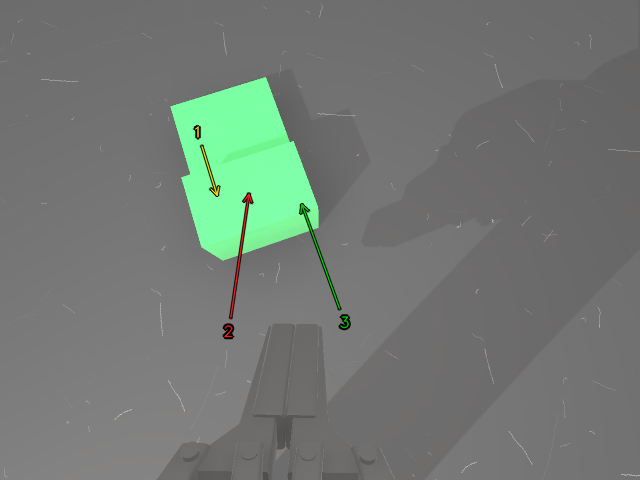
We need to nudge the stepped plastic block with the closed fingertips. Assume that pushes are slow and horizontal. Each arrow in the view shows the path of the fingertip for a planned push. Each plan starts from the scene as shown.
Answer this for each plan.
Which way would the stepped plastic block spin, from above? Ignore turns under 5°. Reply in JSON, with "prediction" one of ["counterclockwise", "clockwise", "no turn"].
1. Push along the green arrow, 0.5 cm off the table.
{"prediction": "counterclockwise"}
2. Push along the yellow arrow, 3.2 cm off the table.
{"prediction": "counterclockwise"}
